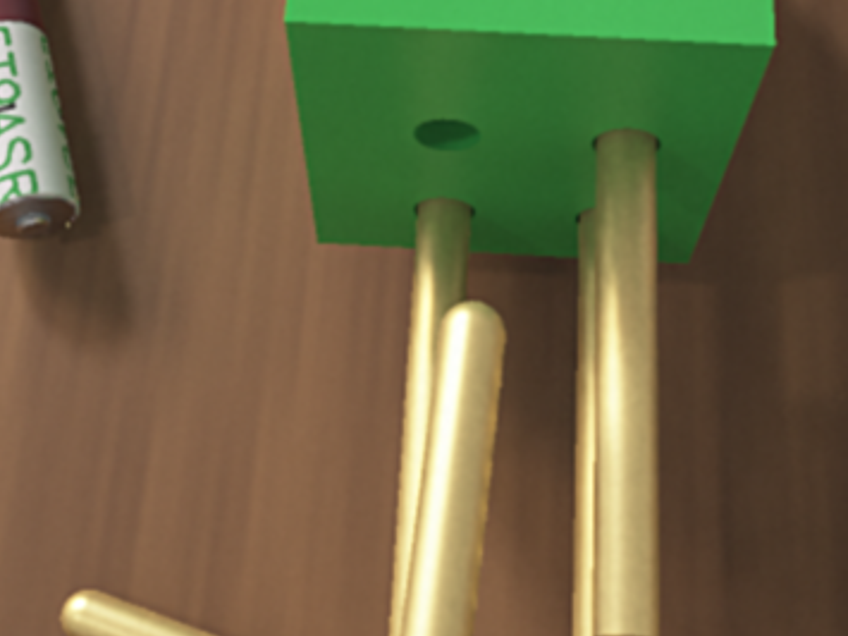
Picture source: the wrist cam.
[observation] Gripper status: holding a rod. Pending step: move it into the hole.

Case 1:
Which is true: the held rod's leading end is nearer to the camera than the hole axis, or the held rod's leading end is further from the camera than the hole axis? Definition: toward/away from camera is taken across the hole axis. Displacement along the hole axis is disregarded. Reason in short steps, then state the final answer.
Tip at (475, 305), hole at (447, 135)
Gap along the axis ≈ 19.2 mm
Pushed straight in, it lands at (485, 96)
Its miss has a component of 40.2 px nearer to the camera
Scale that way ≈ 5.49 px/mm
Offset = 40.2 / 5.49 = 7.3 mm
Answer: nearer

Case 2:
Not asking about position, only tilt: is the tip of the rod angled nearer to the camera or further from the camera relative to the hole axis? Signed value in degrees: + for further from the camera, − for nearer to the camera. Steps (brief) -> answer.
Tip at (475, 305)
20 mm back along its center line: (446, 549)
If it were straight, that would be at (463, 556)
The difference has a component of 4.3 px nearer to the camera
At about 3.05 px/mm, that's 4.3 / 3.05 = 1.4 mm
Its rear end leans asin(1.4 / 20) = 4° that way, so its tip points further from the camera
Answer: 4
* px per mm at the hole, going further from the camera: 5.2
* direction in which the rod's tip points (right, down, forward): [0.13, -0.86, 0.49]
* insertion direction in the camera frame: [0.06, -0.90, 0.43]
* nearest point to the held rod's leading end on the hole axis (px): (435, 335)
